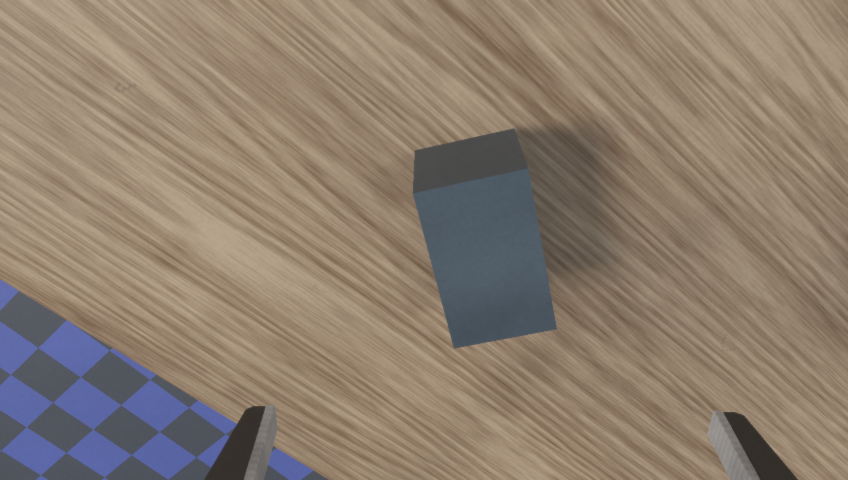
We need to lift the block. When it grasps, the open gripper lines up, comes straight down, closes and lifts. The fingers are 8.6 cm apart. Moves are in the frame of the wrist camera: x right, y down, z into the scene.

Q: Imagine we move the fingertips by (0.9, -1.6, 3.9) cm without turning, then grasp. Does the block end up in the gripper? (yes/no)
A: no

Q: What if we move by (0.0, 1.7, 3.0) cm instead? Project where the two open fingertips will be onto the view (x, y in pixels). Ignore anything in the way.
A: (303, 454) and (658, 458)

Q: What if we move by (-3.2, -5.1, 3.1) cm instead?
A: (171, 175) and (524, 179)

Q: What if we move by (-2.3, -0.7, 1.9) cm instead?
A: (193, 365) and (573, 369)

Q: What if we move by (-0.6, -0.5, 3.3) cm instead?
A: (280, 360) and (629, 365)

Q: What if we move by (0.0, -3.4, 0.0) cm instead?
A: (276, 243) and (709, 248)

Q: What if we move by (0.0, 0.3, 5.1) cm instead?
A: (316, 379) and (632, 383)
